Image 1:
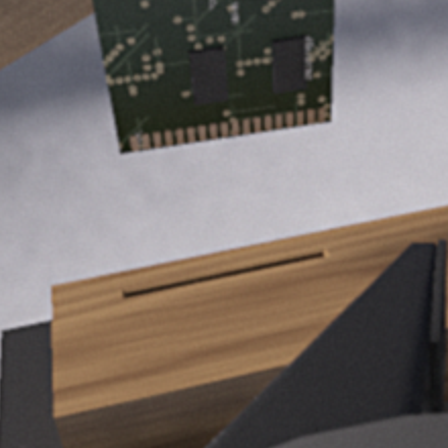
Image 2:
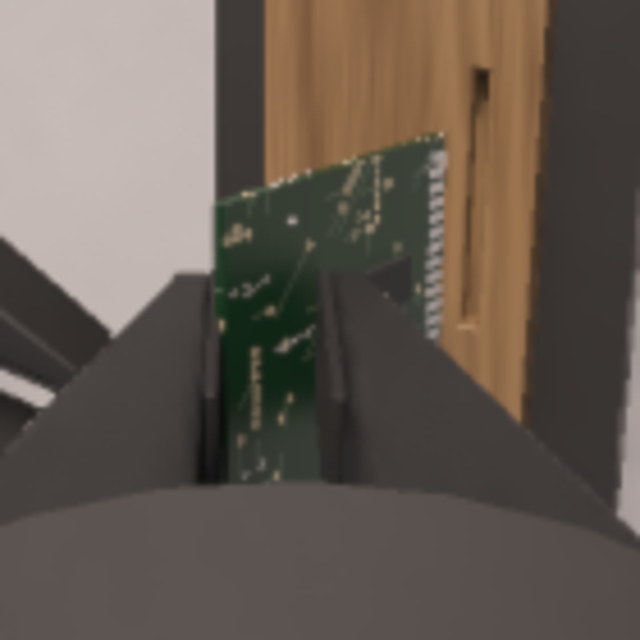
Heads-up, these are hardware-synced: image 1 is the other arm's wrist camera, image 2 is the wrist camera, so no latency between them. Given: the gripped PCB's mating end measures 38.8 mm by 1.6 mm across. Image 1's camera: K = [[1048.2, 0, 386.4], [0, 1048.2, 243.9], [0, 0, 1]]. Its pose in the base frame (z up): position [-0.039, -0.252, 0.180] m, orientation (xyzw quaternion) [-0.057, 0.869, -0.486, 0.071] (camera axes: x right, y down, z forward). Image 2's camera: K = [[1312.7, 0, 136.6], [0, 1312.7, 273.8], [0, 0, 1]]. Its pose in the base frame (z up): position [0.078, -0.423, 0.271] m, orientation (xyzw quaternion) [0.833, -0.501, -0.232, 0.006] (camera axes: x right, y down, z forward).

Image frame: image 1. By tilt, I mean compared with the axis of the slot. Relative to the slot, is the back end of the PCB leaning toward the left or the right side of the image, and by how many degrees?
Toward the right side, 3 degrees

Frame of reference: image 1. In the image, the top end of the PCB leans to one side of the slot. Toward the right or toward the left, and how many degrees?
Toward the right, 3°

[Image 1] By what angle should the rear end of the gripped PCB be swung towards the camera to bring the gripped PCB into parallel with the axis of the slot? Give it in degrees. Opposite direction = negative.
-19

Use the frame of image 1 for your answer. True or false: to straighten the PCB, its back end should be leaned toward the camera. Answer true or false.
false

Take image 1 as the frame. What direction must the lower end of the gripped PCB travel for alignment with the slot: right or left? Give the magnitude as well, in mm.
Left, 4 mm

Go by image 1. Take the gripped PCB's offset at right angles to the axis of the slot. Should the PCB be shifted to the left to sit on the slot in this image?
Yes

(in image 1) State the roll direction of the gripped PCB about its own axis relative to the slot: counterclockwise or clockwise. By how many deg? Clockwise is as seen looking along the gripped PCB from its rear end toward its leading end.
0°
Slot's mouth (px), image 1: [226, 272]
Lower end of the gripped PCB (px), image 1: [227, 135]
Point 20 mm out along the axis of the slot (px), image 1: [211, 182]
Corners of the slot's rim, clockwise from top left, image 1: [124, 290], [323, 249], [326, 255], [125, 296]
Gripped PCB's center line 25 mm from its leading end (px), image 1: [219, 24]
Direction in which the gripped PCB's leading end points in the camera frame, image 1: [-0.06, 0.66, 0.75]
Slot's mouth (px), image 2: [474, 201]
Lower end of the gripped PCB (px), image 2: [437, 275]
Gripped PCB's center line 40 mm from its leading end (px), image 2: [259, 361]
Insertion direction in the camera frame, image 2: [0.38, -0.24, 0.89]
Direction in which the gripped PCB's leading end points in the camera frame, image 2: [0.66, -0.24, 0.71]
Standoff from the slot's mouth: 29 mm
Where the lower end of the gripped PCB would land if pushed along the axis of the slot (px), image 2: [470, 229]
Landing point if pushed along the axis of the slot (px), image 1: [249, 268]

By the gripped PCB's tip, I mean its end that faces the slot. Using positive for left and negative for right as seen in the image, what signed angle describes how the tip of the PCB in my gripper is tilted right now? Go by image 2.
-19°
